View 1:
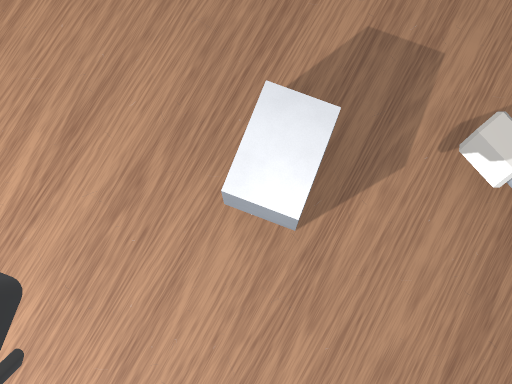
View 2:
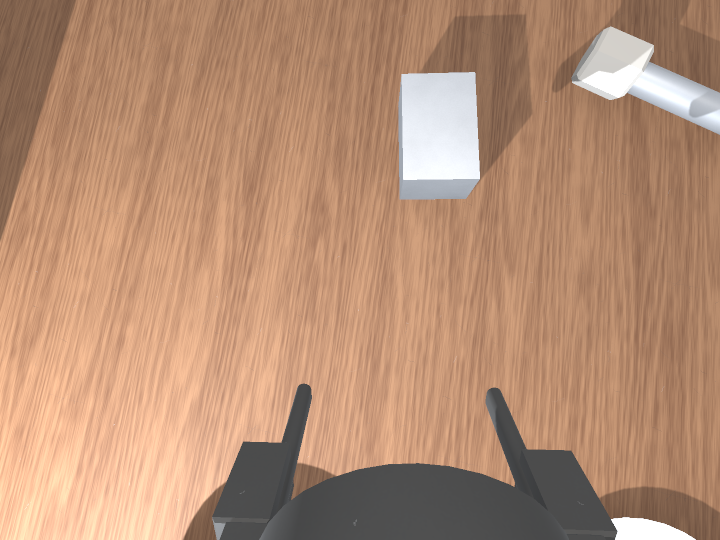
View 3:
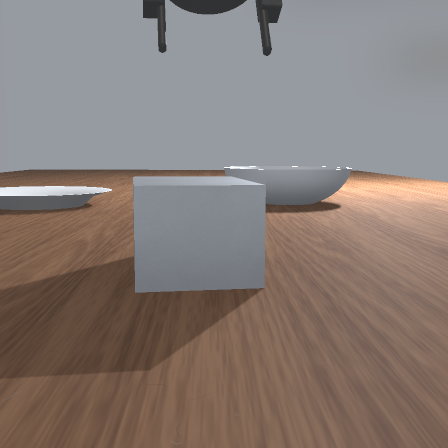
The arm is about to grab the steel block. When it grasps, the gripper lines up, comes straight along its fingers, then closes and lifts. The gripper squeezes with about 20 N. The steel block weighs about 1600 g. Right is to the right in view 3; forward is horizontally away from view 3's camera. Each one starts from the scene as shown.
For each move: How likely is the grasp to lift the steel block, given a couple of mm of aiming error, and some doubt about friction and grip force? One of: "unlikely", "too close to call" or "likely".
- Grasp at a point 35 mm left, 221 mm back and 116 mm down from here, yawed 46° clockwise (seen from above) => unlikely
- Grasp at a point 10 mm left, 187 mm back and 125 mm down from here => too close to call
